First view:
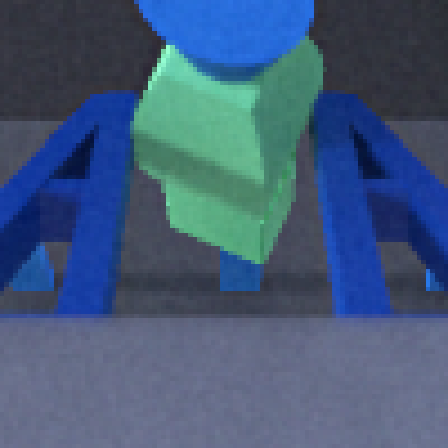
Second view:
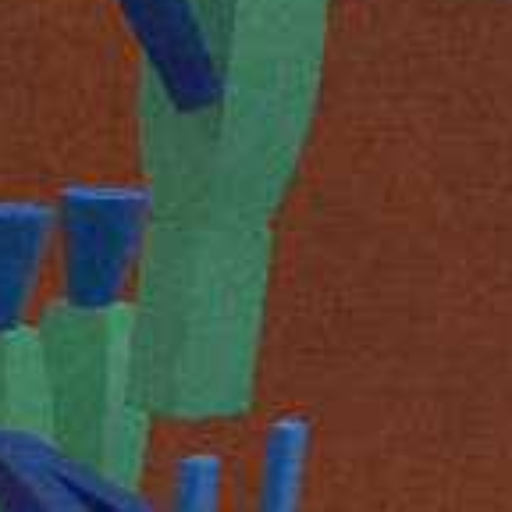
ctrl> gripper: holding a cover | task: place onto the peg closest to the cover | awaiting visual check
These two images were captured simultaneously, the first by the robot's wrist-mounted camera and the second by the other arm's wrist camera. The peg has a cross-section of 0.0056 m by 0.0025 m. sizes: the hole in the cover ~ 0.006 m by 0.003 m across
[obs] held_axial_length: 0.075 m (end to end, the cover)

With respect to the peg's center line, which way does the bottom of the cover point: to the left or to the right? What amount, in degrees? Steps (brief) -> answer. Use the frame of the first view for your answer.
Bottom at [231, 212]
50 mm back along its center line: [226, 84]
If it were straight, that would be at [233, 84]
The difference has a component of 7.0 px to the left
At about 11.29 px/mm, that's 7.0 / 11.29 = 0.6 mm
Its rear end leans asin(0.6 / 50) = 1° that way, so its bottom points to the right
So: 1° right
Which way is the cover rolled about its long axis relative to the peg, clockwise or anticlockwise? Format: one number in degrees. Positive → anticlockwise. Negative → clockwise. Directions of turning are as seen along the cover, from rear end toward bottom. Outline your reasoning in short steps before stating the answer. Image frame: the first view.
Across its bottom, its midline runs from [183, 192] to [279, 232]
Matched to the peg, that would run from [179, 212] to [283, 212]
So it's rolled about 24° clockwise
So: -24
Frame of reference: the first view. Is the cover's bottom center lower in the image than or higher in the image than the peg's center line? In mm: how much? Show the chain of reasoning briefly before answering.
Bottom at [231, 212], peg at [242, 198]
Gap along the axis ≈ 5.3 mm
Pushed straight on, it lands at [231, 222]
Its miss has a component of 23.9 px toward the bottom of the picture
Scale that way ≈ 8.47 px/mm
Offset = 23.9 / 8.47 = 2.8 mm
So: 2.8 mm lower
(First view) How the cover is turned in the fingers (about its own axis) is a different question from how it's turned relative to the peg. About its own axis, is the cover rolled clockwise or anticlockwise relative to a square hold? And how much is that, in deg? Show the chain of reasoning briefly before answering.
Across its bottom, its midline runs from [183, 192] to [279, 232]
Square in the fingers, that would run from [179, 212] to [283, 212]
So it's rolled about 24° clockwise
So: 24° clockwise
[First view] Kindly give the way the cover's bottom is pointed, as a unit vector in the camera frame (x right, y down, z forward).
[0.01, 0.26, 0.96]
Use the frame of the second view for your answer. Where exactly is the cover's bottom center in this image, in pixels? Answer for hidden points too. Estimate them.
[185, 409]
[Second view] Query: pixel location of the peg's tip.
[198, 459]
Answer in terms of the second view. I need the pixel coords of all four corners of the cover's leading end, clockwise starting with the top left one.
[120, 404], [195, 399], [250, 414], [174, 419]
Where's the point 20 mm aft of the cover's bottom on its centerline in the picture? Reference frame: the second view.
[207, 237]
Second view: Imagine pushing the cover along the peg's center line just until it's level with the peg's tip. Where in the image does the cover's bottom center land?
[179, 453]
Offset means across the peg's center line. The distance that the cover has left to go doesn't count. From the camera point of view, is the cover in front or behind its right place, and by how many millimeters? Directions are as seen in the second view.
Behind, 2.3 mm
